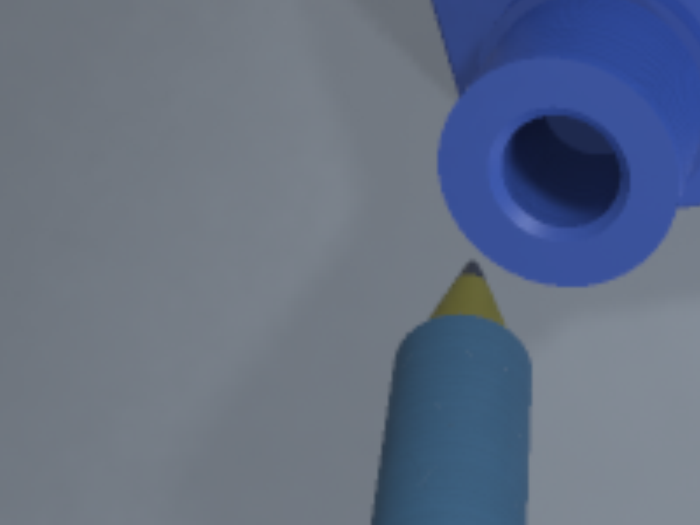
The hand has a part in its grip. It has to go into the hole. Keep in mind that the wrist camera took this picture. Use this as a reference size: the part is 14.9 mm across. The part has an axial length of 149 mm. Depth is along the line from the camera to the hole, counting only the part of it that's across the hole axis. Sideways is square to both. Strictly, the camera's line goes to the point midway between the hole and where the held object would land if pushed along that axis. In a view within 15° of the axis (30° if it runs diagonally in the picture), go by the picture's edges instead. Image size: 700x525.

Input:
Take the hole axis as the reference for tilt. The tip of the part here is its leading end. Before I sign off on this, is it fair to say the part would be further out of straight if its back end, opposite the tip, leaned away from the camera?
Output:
Yes
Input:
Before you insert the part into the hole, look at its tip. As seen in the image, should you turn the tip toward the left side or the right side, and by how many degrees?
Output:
The right side, 11 degrees
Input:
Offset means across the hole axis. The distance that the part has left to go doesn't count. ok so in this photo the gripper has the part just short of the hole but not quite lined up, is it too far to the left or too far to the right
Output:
too far to the left
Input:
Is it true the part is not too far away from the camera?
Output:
Yes
